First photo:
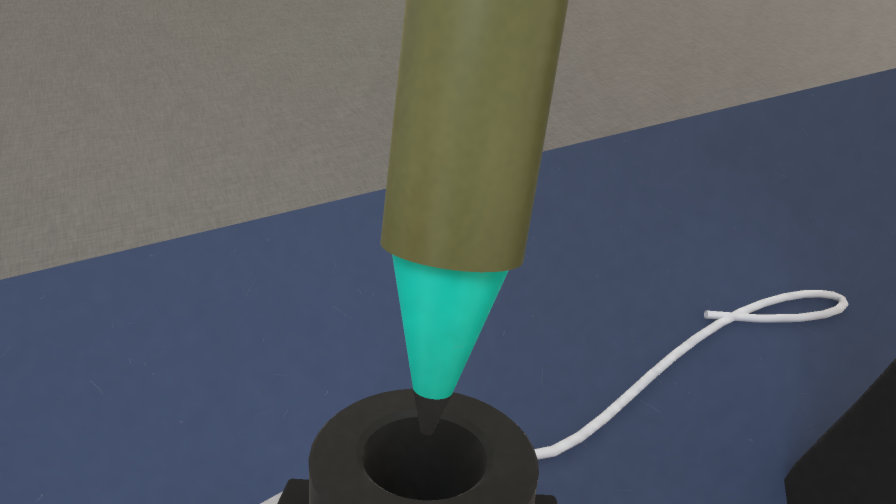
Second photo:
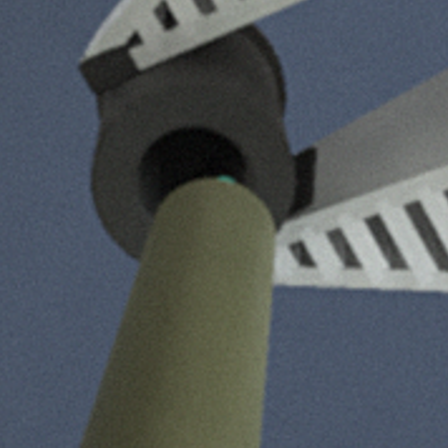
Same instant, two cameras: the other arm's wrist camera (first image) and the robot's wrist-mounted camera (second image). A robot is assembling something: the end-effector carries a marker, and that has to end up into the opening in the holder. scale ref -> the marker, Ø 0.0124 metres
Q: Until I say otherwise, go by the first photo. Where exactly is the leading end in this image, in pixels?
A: (427, 431)

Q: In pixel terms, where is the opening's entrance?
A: (425, 449)

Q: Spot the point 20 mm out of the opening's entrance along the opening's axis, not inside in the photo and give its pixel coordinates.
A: (438, 270)

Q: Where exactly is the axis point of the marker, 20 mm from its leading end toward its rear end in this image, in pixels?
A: (455, 225)

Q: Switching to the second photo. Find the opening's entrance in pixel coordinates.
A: (192, 182)

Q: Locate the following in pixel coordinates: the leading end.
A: (225, 180)

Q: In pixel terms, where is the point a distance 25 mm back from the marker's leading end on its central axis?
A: (207, 266)

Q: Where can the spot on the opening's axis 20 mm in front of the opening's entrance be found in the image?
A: (194, 248)

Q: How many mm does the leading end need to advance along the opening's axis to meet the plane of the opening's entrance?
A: 5.3 mm

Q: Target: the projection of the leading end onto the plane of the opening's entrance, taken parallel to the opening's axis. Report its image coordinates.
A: (223, 165)

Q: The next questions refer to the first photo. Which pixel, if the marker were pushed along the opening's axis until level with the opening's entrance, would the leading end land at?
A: (423, 476)

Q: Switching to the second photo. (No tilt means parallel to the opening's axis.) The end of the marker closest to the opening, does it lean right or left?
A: It leans right.

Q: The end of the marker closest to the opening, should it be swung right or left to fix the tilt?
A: It should be swung left.

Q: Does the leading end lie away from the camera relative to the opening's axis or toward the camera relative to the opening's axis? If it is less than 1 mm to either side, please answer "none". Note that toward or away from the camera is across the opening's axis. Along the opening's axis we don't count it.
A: Toward

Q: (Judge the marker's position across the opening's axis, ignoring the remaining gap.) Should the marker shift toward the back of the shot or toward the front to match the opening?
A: Toward the back

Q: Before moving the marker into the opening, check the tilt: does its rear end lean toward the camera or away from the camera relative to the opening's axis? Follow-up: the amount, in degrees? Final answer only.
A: Toward, 1°

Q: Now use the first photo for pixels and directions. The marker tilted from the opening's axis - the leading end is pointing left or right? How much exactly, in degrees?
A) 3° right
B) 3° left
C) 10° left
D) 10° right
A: B

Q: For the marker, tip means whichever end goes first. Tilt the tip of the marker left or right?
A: Right
